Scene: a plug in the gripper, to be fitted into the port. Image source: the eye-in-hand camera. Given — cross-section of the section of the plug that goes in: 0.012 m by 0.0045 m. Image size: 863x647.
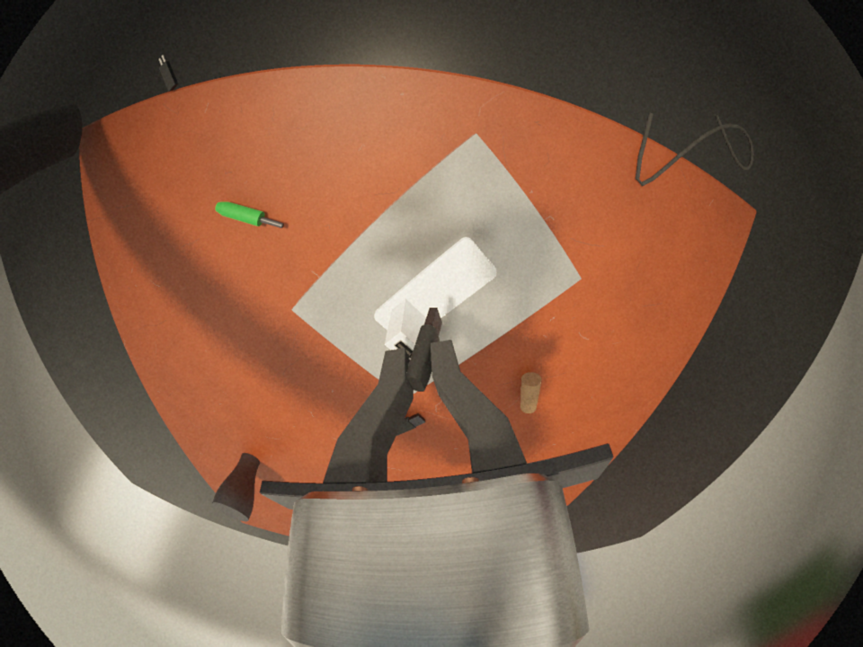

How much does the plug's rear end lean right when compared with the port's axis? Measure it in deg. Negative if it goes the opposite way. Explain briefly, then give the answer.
Tip at (436, 314)
30 mm back along its center line: (421, 365)
If it were straight, that would be at (437, 351)
The difference has a component of 14.3 px left
At about 2.28 px/mm, that's 14.3 / 2.28 = 6.3 mm
Its rear end leans asin(6.3 / 30) = 12° that way, so its tip points right
Answer: -12
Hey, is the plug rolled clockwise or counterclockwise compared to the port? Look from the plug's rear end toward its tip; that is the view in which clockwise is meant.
Clockwise
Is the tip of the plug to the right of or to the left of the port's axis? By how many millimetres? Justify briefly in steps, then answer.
Tip at (436, 314), port at (405, 349)
Gap along the axis ≈ 3.3 mm
Pushed straight in, it lands at (435, 311)
Its miss has a component of 28.4 px right
Scale that way ≈ 1.86 px/mm
Offset = 28.4 / 1.86 = 15.3 mm
Answer: Right, 15.3 mm
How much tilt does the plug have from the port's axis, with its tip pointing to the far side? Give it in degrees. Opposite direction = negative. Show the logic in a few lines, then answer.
Tip at (436, 314)
30 mm back along its center line: (421, 365)
If it were straight, that would be at (437, 351)
The difference has a component of 18.1 px to the far side
At about 1.76 px/mm, that's 18.1 / 1.76 = 10.3 mm
Its rear end leans asin(10.3 / 30) = 20° that way, so its tip points to the near side
Answer: -20
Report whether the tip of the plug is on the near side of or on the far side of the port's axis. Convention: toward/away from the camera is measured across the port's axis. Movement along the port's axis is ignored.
Near side
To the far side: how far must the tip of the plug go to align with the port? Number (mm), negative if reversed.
25.8
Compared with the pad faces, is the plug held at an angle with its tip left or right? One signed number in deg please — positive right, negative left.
17
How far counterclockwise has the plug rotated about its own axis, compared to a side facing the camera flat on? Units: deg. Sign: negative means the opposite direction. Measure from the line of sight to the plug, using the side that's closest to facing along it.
23
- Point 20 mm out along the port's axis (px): (403, 373)
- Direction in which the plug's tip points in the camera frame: [0.23, -0.77, 0.59]
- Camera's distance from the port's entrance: 17.4 cm
